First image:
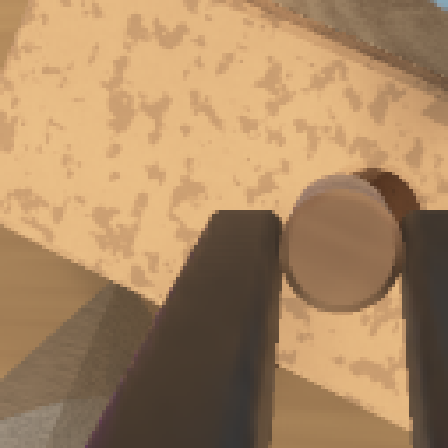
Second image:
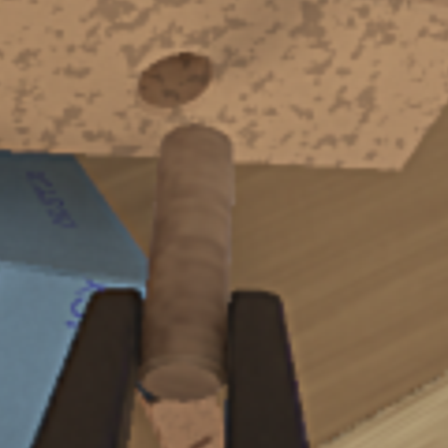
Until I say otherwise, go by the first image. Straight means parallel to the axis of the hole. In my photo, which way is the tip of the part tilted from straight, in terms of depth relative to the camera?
Away from the camera

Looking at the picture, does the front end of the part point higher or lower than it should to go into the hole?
higher

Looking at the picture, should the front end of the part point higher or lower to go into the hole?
lower

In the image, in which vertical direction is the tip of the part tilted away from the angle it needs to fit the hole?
Up
